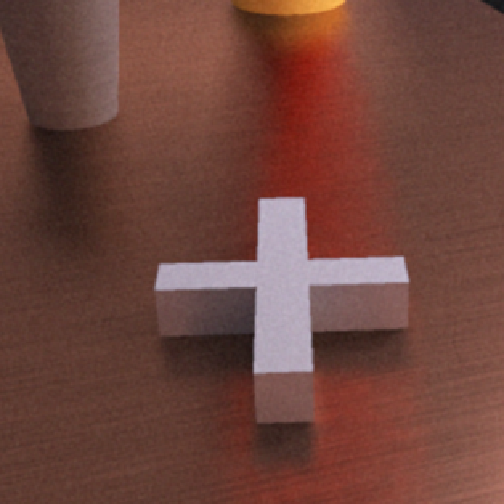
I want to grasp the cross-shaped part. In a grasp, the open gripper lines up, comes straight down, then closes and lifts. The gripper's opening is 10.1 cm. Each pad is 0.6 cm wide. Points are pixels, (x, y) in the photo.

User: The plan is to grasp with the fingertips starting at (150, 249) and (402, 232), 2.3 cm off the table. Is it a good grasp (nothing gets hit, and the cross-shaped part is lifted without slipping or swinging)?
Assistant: No
